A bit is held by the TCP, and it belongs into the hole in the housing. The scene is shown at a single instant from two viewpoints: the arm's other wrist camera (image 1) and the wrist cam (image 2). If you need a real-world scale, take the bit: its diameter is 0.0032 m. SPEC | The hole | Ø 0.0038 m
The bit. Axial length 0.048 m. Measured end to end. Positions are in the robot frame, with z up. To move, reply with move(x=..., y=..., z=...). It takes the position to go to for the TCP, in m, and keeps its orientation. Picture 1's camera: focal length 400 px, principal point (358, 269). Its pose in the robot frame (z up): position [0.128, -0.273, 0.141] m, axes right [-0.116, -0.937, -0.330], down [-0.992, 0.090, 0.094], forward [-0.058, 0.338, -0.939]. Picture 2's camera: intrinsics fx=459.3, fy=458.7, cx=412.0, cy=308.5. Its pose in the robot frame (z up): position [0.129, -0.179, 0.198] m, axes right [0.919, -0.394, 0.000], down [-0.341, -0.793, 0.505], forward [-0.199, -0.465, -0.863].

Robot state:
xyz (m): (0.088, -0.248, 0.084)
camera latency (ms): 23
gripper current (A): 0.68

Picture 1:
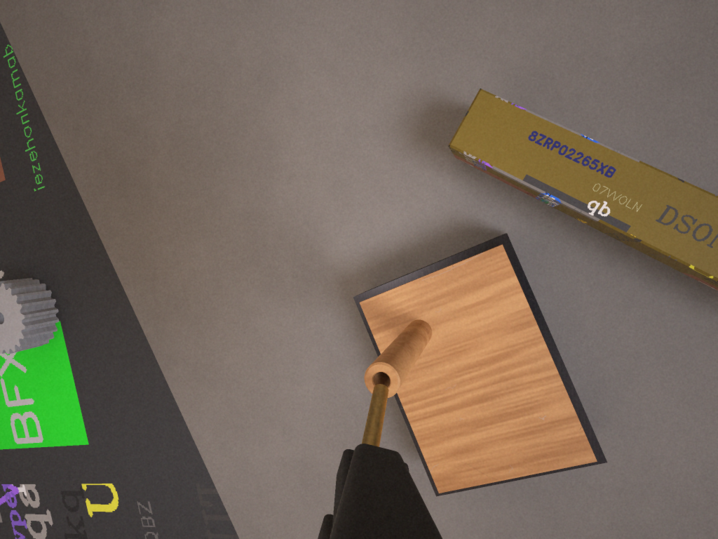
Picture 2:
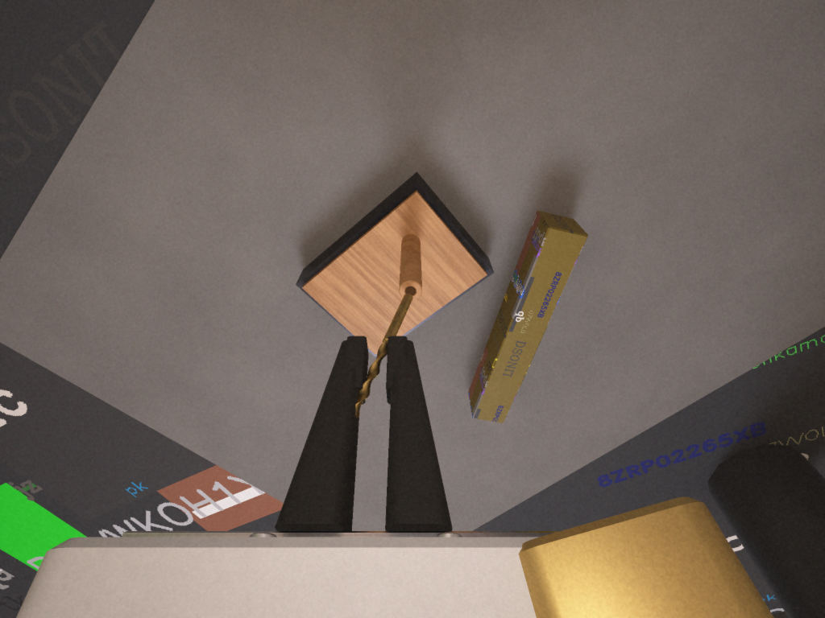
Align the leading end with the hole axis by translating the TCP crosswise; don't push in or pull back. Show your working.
Now at (0.088, -0.248, 0.084)
Move by (0.001, 0.000, 0.000)
x: 0.088 + 0.001 = 0.089
y: -0.248 + 0.000 = -0.248
z: 0.084 + 0.000 = 0.084
Final answer: move(x=0.089, y=-0.248, z=0.084)
